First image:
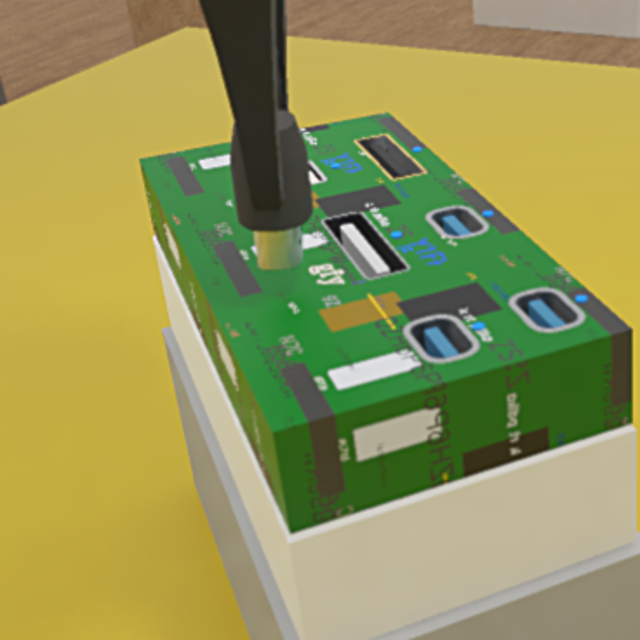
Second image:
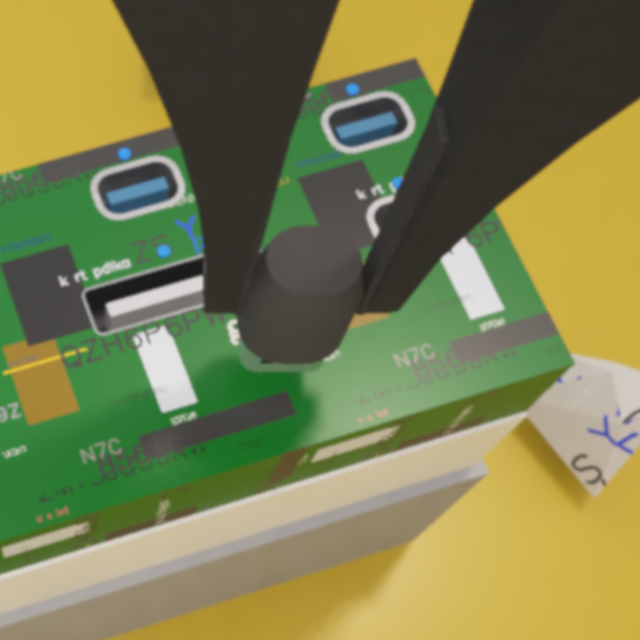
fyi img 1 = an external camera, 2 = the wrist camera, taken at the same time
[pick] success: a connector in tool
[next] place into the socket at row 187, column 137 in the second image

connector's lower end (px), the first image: (281, 255)
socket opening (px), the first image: (456, 222)
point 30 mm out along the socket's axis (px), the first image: (446, 78)
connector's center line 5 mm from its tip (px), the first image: (278, 229)
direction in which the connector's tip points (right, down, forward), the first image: [0.01, 0.90, 0.44]
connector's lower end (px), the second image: (281, 349)
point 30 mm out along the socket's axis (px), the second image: (150, 62)
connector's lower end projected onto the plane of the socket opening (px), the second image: (273, 367)
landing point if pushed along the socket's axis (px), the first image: (286, 285)

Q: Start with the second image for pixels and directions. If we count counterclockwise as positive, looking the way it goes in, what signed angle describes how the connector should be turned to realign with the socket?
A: 18°

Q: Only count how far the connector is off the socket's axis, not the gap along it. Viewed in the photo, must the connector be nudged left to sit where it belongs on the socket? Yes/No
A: Yes

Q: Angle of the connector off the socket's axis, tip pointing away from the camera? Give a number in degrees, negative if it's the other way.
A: -1

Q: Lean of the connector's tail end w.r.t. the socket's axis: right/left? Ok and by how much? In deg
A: 1° left

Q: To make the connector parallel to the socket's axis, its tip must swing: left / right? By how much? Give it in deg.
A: 1° left

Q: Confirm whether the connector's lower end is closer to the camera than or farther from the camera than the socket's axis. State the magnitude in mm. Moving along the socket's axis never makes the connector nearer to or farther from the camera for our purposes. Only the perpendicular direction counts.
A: 27.0 mm closer

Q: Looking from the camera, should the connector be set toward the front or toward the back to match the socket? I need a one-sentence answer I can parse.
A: It should be set toward the back.

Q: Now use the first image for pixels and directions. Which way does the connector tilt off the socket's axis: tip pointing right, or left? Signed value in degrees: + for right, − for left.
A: -1
